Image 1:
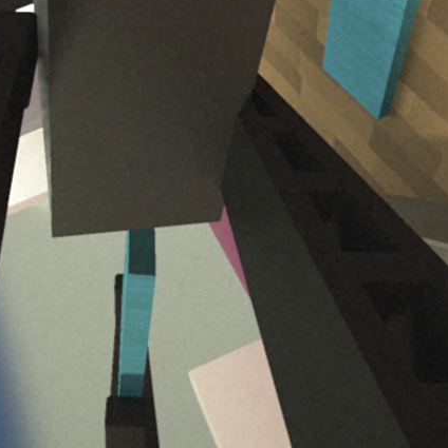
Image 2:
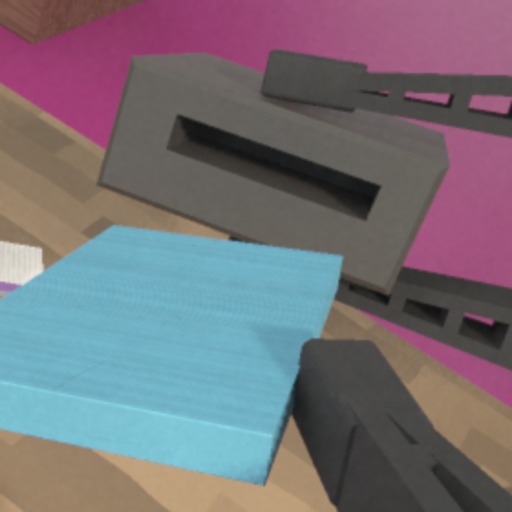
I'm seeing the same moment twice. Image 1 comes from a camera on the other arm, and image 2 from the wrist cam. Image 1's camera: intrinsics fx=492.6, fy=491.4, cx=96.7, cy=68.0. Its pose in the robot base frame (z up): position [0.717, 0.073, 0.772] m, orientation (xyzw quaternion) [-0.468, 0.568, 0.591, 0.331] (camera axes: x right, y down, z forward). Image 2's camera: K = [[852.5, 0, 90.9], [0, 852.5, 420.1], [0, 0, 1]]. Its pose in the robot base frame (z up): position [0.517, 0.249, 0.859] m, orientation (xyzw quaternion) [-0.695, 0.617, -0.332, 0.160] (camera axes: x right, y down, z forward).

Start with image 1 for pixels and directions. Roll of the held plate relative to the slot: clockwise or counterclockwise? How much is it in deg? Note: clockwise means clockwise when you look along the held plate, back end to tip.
Counterclockwise, 13°
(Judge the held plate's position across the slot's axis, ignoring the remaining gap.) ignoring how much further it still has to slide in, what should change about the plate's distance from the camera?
make it closer
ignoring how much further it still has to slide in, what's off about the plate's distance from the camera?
it's too far
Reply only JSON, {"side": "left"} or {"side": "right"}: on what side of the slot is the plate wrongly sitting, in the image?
{"side": "right"}
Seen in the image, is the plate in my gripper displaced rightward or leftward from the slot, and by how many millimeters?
Rightward, 14 mm
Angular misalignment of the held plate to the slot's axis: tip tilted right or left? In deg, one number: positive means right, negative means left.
-1
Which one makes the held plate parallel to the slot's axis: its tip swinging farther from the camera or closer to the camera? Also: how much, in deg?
0°
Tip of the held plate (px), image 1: [142, 198]
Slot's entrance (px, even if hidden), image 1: [93, 114]
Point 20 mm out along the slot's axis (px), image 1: [90, 176]
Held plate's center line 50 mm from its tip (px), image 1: [133, 305]
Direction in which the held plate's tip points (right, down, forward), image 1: [0.01, -0.84, -0.54]
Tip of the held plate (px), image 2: [222, 255]
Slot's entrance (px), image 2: [270, 166]
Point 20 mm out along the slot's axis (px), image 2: [254, 179]
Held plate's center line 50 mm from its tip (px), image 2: [151, 335]
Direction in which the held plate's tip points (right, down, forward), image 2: [0.34, -0.41, 0.85]
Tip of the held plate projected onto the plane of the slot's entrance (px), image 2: [248, 227]
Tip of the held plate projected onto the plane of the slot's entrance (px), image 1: [152, 111]
